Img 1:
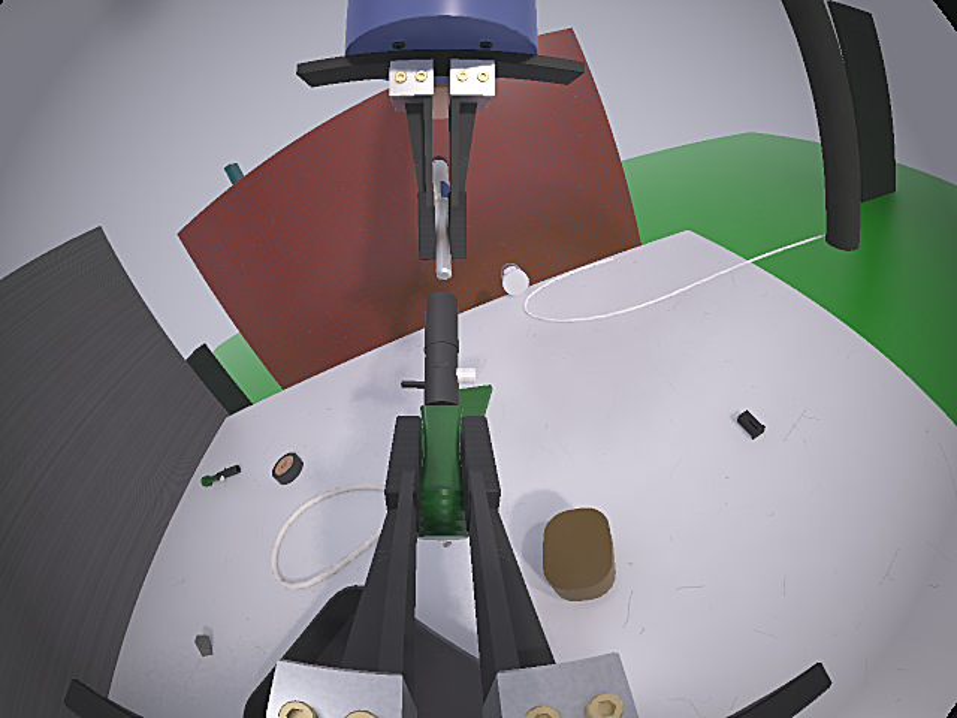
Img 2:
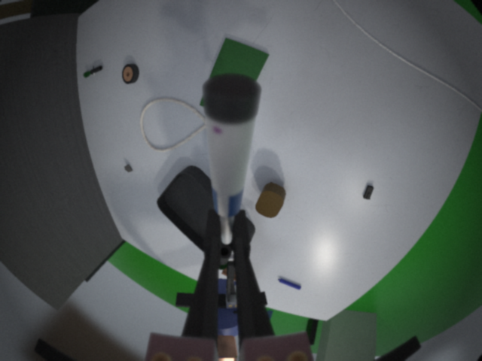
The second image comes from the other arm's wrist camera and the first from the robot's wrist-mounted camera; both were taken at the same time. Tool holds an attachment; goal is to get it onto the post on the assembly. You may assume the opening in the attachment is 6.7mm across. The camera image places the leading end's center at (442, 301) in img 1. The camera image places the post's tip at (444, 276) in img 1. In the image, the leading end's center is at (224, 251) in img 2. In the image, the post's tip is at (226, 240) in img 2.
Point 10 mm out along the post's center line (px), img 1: (445, 294)
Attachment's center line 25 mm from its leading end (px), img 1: (441, 360)
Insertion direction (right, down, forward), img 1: [-0.08, -0.84, 0.53]
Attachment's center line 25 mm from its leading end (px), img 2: (223, 256)
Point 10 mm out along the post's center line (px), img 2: (226, 243)
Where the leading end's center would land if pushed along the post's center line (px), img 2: (224, 246)
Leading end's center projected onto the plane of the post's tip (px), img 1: (440, 268)

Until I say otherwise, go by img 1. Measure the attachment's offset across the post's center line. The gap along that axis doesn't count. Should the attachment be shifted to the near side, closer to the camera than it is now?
No

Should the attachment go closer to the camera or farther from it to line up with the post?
Farther

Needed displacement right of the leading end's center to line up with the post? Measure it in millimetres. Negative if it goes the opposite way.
1.3

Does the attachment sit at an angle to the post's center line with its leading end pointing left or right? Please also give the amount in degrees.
3 degrees right

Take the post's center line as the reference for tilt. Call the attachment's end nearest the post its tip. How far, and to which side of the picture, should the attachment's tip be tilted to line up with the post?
3° to the left

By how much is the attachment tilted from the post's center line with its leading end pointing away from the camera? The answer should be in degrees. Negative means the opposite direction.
-1

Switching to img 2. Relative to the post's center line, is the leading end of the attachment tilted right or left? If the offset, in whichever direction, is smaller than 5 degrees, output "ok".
ok

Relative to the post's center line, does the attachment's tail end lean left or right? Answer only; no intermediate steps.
Left

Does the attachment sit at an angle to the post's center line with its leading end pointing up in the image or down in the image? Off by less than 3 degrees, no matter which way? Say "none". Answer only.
none

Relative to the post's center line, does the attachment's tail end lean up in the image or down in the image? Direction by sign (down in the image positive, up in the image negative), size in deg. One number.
-1
